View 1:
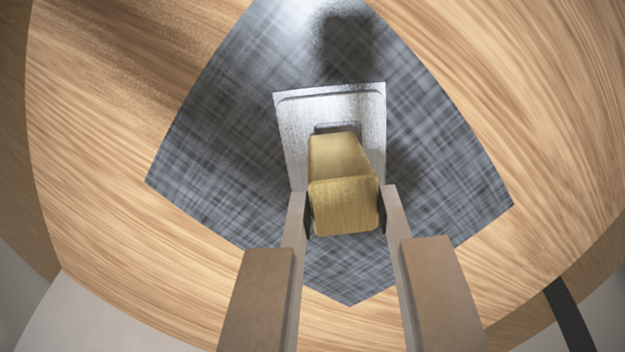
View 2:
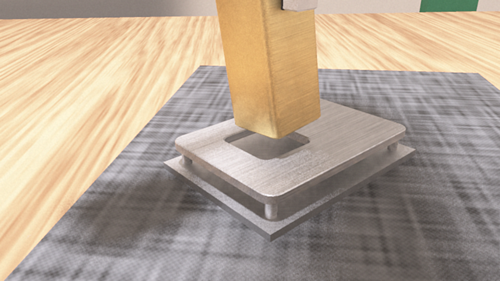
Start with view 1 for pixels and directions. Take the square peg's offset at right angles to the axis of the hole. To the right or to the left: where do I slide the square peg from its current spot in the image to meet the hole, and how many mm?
To the right, 4 mm
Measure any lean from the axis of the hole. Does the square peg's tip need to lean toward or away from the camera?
It needs to lean toward the camera.
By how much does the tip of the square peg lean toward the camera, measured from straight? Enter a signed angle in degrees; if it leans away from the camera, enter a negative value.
-5.4°
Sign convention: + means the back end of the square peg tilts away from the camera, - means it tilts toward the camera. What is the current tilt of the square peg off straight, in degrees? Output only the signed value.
-5.4
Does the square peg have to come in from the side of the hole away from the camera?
Yes
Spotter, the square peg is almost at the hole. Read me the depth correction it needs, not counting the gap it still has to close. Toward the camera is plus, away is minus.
+3 mm
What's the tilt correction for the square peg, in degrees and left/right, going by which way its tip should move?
4.5° right
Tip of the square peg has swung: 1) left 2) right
1
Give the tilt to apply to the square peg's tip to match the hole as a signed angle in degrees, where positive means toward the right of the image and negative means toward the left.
+4.5°
